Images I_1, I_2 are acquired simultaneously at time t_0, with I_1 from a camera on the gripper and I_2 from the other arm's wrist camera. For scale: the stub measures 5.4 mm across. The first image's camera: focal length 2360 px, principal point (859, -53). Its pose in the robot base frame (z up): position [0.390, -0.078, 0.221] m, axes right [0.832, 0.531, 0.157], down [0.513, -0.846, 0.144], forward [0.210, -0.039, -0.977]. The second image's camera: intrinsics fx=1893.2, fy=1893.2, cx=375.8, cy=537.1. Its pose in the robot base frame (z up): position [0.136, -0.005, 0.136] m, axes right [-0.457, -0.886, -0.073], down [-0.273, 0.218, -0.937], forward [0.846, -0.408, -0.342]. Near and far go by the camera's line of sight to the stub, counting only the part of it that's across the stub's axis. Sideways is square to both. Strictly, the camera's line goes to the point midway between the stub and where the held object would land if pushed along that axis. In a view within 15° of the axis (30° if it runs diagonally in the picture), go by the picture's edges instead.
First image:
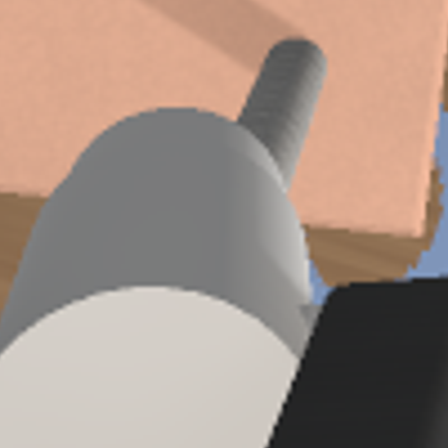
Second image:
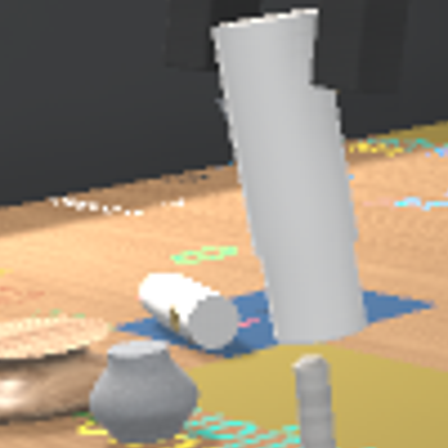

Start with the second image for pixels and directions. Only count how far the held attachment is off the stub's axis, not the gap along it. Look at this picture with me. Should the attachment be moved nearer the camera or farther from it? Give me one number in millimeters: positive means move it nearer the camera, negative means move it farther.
-3.2 mm
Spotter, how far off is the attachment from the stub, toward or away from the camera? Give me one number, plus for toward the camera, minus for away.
+3.2 mm
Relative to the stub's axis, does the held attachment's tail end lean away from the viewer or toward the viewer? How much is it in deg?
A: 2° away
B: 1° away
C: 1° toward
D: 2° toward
A
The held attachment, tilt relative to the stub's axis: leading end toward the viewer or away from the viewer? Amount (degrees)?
Toward, 2°
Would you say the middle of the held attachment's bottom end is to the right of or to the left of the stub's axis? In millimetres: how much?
Right, 2.0 mm
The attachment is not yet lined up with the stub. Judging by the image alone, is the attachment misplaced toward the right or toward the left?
Toward the right
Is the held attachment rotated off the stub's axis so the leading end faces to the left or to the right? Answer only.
Right
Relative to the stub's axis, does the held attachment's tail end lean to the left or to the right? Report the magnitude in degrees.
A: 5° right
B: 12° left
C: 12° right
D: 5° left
D
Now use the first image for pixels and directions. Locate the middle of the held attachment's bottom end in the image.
(175, 213)
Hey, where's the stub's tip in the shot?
(236, 217)
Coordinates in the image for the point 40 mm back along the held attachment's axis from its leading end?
(151, 408)
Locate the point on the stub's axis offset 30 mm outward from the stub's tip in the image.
(181, 358)
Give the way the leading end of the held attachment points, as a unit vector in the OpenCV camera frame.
[-0.25, -0.13, 0.96]
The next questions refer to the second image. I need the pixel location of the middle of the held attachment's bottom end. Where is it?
(321, 333)
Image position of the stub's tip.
(310, 357)
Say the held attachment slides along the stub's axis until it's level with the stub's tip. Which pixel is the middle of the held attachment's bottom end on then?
(323, 361)
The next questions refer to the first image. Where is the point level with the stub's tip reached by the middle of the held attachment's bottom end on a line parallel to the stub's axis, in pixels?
(183, 196)
